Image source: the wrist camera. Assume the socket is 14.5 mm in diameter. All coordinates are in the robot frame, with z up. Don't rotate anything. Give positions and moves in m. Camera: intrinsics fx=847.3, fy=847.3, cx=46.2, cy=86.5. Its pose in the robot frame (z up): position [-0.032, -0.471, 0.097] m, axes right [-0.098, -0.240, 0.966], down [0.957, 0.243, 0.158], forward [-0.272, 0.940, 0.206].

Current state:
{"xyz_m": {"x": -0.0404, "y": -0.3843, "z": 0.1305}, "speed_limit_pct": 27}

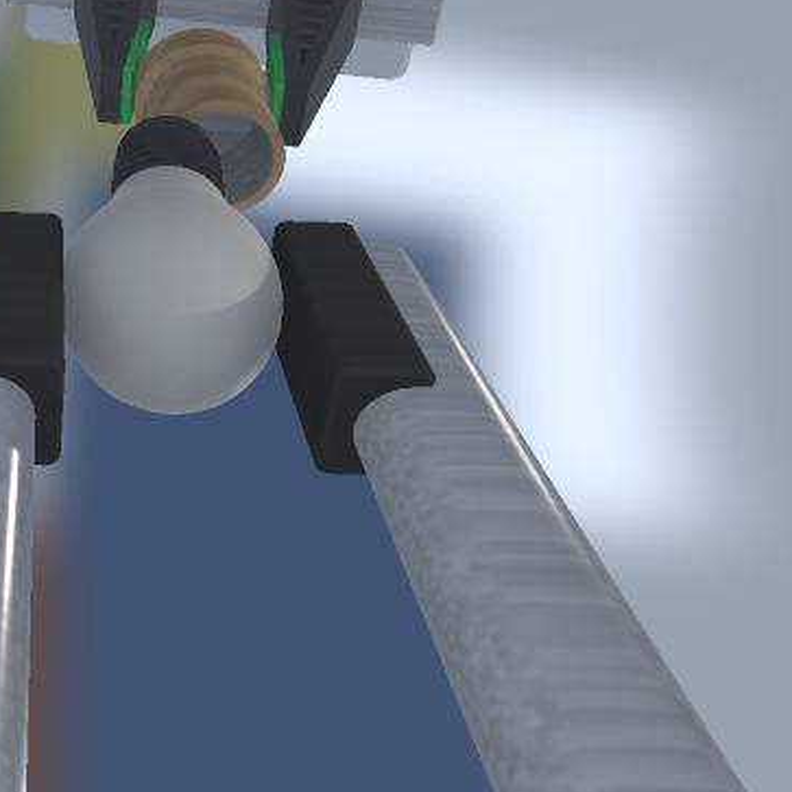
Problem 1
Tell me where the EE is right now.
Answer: {"x": -0.0404, "y": -0.3843, "z": 0.1305}
